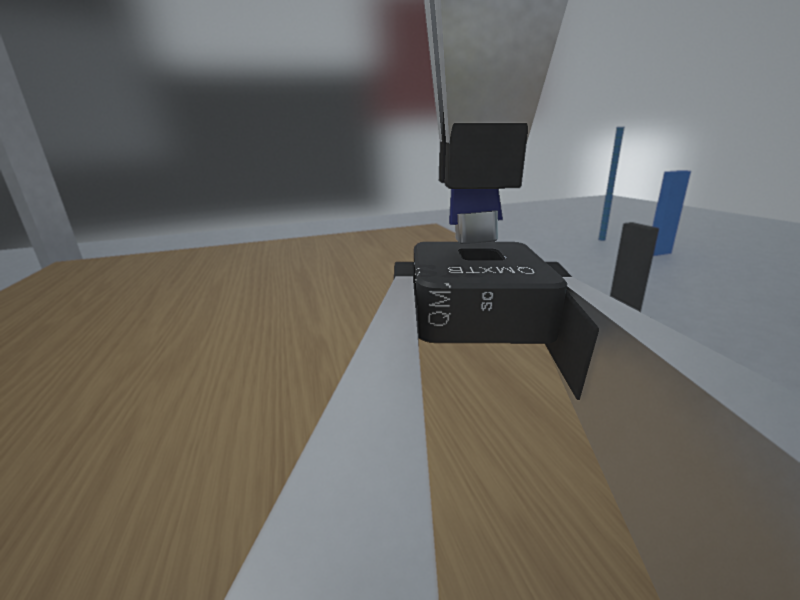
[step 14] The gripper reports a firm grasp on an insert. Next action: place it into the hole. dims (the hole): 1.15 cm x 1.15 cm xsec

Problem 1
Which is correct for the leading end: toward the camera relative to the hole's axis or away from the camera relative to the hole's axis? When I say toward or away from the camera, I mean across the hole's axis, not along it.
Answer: away

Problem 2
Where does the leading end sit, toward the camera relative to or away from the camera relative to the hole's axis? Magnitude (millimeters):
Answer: away, 1.7 mm

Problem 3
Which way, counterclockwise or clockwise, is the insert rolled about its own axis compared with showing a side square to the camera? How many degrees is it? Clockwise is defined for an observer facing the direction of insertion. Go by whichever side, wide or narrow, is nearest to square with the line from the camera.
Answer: counterclockwise, 11 degrees

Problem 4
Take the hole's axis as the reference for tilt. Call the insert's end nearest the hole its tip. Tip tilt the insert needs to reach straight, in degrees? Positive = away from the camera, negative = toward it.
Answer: +5°
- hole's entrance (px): (480,254)
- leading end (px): (476,240)
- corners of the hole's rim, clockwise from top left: (458,248), (495,248), (505,260), (464,260)
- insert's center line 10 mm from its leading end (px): (474,205)
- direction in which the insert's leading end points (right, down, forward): [0.09, 0.96, 0.28]
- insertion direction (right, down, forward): [0.00, 0.92, 0.38]
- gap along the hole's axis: 3.8 mm
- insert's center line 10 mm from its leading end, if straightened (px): (478,206)
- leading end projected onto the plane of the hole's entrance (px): (475,252)
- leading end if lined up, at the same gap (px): (481,241)
